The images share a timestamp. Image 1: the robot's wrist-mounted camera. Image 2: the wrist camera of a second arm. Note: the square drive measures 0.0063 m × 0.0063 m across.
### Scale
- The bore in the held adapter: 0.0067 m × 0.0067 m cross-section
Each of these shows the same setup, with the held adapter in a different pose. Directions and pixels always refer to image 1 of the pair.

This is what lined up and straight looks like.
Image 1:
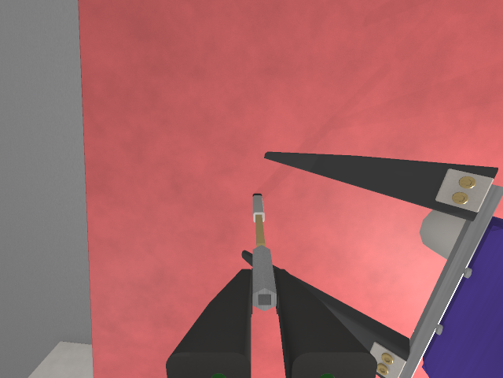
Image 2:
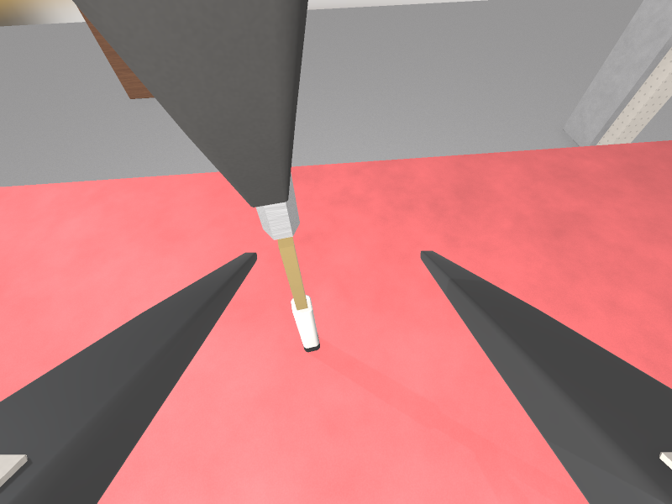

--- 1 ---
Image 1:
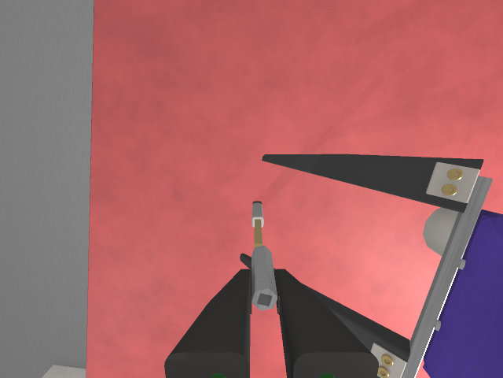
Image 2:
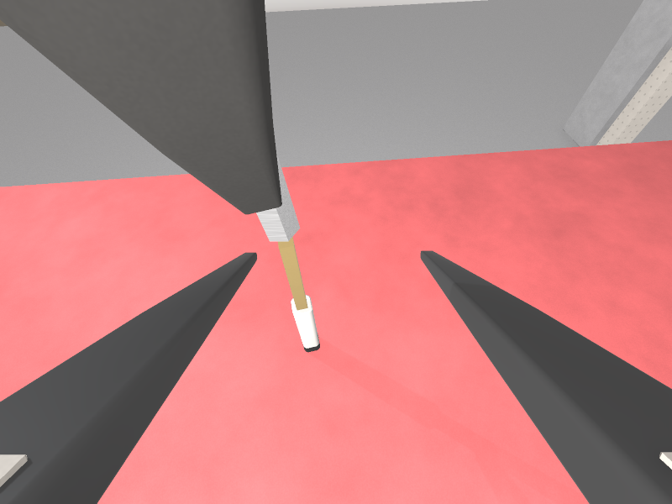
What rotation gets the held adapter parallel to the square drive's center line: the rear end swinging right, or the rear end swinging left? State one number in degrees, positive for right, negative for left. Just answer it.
-1
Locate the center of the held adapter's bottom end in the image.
(261, 253)
